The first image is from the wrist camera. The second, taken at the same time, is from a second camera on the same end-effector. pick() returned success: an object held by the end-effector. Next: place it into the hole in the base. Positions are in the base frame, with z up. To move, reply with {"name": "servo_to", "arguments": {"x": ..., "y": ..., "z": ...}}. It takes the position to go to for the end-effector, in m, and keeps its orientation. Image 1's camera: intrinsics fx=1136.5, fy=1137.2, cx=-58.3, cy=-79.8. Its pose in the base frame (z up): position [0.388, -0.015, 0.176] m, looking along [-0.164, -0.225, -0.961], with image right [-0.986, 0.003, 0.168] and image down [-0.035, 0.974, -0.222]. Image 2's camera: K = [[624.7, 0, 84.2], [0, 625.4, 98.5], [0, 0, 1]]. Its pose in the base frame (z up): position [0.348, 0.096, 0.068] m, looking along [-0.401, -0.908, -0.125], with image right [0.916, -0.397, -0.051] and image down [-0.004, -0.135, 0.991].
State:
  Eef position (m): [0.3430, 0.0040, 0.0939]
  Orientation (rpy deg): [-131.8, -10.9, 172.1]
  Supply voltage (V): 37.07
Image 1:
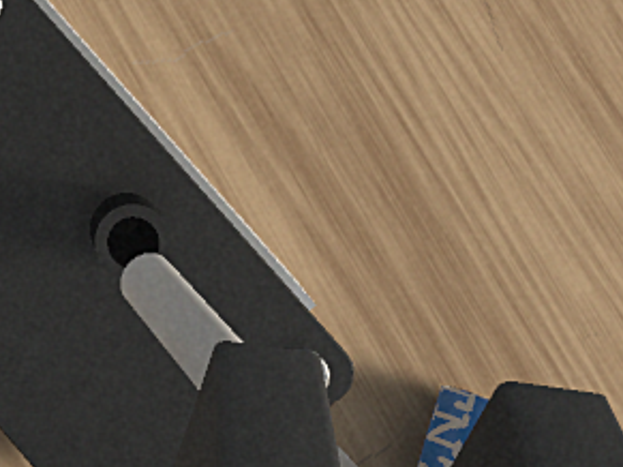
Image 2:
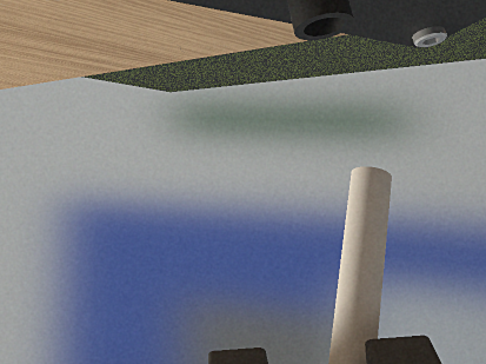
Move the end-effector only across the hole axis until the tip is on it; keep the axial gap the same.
{"name": "servo_to", "arguments": {"x": 0.3414, "y": 0.0063, "z": 0.0938}}

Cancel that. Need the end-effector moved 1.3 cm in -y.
{"name": "servo_to", "arguments": {"x": 0.3430, "y": -0.0090, "z": 0.0939}}
